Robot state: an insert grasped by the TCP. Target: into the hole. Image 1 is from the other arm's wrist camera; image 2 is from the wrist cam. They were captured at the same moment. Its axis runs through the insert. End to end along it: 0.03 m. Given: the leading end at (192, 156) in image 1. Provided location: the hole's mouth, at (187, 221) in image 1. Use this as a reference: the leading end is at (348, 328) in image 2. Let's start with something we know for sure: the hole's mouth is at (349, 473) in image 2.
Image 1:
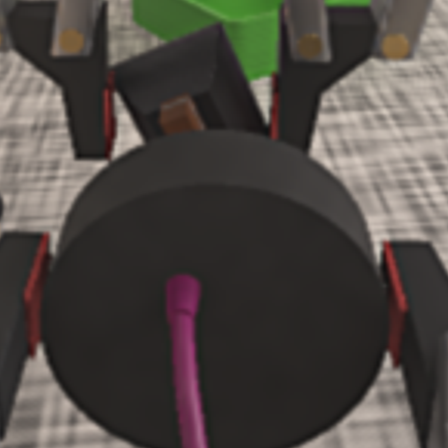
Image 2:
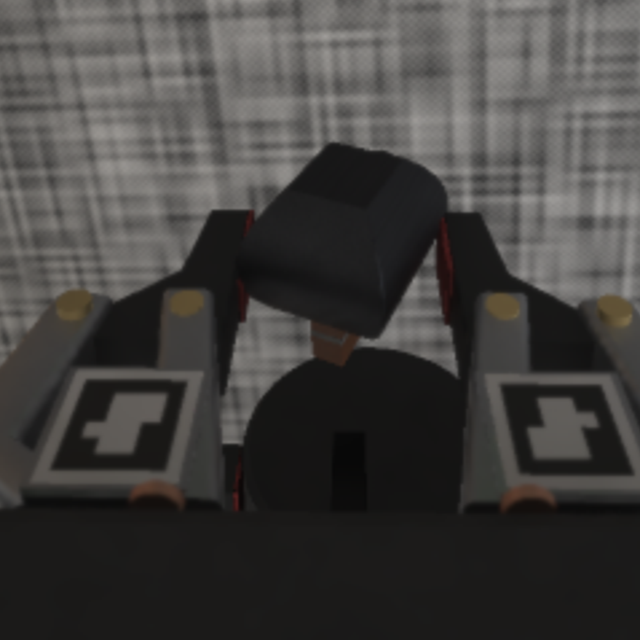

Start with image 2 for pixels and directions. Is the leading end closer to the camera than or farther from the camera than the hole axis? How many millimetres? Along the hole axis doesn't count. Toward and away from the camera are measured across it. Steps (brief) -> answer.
Image 2: leading end at (348, 328), hole at (349, 473)
Image 1: leading end at (192, 156), hole at (187, 221)
Let g be the gap along the axis, d the offset away from image 2's camera, and s the offset to the right in image 2
s ≈ -0.2 mm
In image 2 it looks 21.5 mm out along the axis: 0.62 g + 0.78 d = 21.5
In image 1 it looks 11.7 mm out along the axis: 0.56 g - 0.83 d + 0.05 s = 11.7
Solving: g = 28.4 mm, d = 5.0 mm
Final answer: 5.0 mm farther

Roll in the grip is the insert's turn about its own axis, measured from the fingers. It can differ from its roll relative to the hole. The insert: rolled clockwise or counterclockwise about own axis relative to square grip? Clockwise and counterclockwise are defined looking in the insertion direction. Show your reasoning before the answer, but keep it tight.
Across its leading end, its midline runs from (335, 323) to (362, 332)
Square in the fingers, that would run from (333, 328) to (364, 328)
So it's rolled about 24° clockwise
Final answer: Clockwise

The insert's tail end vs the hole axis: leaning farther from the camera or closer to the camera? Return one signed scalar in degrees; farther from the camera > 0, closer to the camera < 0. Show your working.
Leading end at (348, 328)
30 mm back along its center line: (347, 174)
If it were straight, that would be at (350, 174)
The difference has a component of 0.1 px closer to the camera
At about 3.53 px/mm, that's 0.1 / 3.53 = 0.0 mm
Its tail end leans asin(0.0 / 30) = 0° that way
Final answer: 0

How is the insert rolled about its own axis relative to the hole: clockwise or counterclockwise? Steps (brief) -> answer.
Across its leading end, its midline runs from (335, 323) to (362, 332)
Matched to the hole, that would run from (333, 328) to (364, 328)
So it's rolled about 24° clockwise
Final answer: Clockwise

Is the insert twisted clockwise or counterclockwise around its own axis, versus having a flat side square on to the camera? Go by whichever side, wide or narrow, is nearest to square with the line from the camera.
Clockwise
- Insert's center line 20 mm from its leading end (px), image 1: (194, 106)
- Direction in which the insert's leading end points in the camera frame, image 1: [-0.01, 0.41, -0.91]
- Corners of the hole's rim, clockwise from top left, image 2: (333, 431), (365, 431), (367, 521), (330, 521)
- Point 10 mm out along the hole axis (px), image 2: (349, 432)
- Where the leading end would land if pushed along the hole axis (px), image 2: (348, 449)
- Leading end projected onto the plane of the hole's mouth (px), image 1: (186, 248)
